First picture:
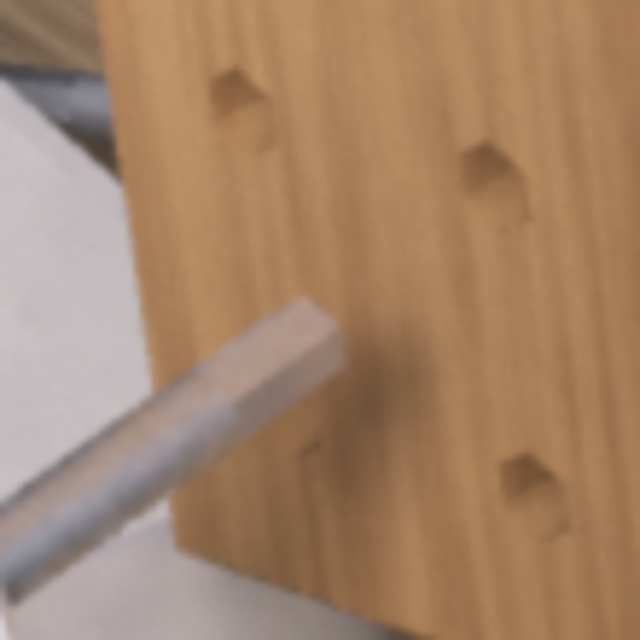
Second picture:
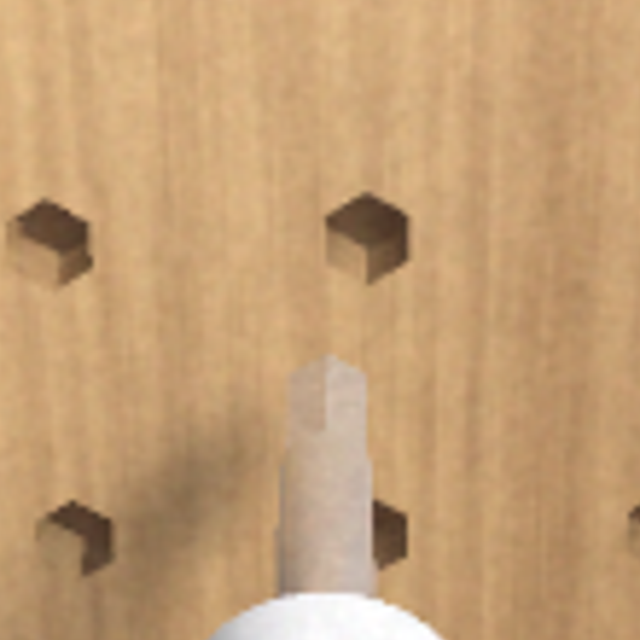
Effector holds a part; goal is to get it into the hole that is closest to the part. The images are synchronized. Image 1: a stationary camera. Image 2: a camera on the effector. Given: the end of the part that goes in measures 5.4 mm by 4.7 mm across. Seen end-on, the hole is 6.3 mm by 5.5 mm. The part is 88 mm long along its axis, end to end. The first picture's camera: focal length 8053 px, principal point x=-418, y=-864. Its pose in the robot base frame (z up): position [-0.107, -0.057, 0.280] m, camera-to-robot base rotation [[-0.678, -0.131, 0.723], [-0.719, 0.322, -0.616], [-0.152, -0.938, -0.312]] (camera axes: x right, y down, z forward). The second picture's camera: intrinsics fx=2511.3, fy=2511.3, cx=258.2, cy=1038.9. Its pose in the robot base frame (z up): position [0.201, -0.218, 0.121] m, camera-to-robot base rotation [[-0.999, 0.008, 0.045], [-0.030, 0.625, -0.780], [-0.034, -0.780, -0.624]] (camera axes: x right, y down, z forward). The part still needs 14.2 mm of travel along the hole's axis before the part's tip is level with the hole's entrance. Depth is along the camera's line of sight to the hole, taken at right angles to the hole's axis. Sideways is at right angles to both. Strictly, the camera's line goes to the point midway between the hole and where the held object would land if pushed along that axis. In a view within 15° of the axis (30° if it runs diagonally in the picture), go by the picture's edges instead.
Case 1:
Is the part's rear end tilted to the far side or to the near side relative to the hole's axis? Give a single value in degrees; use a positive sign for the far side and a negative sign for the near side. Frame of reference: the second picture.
+3
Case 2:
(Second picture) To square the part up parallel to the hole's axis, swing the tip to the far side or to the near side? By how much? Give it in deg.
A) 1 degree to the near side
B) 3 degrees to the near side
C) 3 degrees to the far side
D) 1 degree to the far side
C
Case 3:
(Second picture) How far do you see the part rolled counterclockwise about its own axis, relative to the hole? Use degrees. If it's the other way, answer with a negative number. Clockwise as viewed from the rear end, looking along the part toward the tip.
-2
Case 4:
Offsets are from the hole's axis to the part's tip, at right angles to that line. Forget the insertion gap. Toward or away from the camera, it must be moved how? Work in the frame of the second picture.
Toward the camera
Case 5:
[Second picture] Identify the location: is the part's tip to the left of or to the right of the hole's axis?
left
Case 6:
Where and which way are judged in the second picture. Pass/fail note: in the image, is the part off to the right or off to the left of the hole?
Off to the left
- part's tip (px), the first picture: x=316, y=333
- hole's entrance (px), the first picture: x=494, y=187
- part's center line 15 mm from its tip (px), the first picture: x=150, y=451
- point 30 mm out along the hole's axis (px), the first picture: x=160, y=393
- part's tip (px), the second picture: x=326, y=391
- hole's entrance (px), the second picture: x=366, y=239
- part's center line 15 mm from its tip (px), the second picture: x=325, y=517
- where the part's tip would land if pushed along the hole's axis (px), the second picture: x=328, y=300
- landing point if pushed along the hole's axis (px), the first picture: x=470, y=237
